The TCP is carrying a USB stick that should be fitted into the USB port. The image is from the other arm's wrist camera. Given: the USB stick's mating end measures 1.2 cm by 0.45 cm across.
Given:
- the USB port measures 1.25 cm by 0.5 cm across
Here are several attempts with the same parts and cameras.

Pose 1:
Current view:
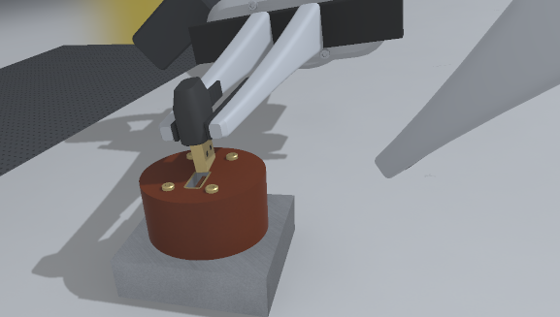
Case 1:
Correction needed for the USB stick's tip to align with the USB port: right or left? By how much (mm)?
Left, 3.6 mm

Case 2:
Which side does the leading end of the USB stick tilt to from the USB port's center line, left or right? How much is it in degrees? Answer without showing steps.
Right, 6°

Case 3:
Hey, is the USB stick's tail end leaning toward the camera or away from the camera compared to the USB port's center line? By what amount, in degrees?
Toward, 1°

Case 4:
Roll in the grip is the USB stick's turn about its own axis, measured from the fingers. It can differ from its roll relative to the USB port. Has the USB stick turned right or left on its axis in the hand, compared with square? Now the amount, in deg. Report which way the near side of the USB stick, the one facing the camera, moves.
Right, 9°

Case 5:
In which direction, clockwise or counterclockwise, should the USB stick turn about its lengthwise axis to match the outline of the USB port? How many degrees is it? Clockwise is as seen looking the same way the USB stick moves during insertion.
Clockwise, 3°
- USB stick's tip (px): [206, 165]

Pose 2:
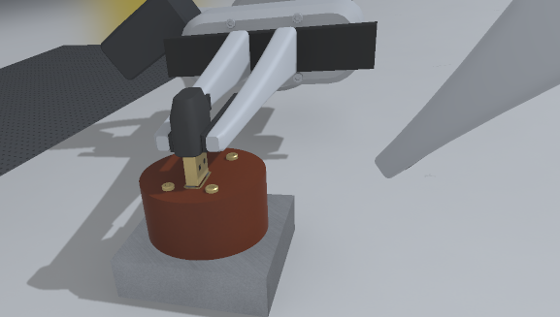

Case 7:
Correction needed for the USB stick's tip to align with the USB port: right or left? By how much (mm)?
0.0 mm

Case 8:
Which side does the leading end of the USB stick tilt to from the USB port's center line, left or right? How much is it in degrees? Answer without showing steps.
0°

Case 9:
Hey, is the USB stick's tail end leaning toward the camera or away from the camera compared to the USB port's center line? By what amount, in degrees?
0°

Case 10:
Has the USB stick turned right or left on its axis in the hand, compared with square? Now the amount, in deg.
0°

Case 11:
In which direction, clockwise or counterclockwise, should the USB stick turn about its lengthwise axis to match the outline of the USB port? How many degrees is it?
0°
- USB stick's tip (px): [197, 178]

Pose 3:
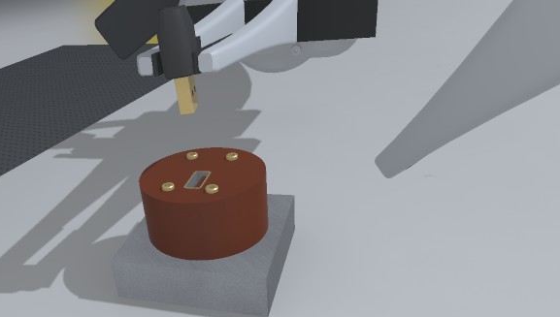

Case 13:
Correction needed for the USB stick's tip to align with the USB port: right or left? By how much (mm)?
Left, 0.2 mm

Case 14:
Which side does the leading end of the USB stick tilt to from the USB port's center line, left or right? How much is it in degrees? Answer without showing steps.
Right, 3°

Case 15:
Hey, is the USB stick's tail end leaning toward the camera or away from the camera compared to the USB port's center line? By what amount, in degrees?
Away, 4°

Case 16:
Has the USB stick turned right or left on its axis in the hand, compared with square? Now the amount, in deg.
Right, 11°

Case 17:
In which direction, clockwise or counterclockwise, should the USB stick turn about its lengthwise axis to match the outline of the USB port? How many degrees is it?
Clockwise, 11°
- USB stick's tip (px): [190, 109]

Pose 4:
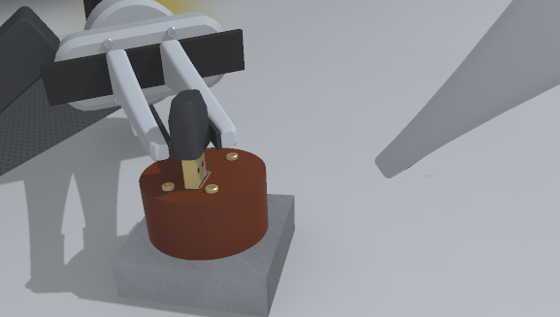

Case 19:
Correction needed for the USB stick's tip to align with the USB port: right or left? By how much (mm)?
Right, 0.7 mm

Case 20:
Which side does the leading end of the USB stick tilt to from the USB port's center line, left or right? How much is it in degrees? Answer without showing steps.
0°

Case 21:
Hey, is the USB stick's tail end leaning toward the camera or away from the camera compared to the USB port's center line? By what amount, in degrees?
0°

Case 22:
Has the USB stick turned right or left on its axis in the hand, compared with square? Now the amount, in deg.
Left, 29°

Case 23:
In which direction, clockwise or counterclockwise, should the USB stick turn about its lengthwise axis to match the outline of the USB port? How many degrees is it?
Clockwise, 2°
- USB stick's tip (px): [196, 181]
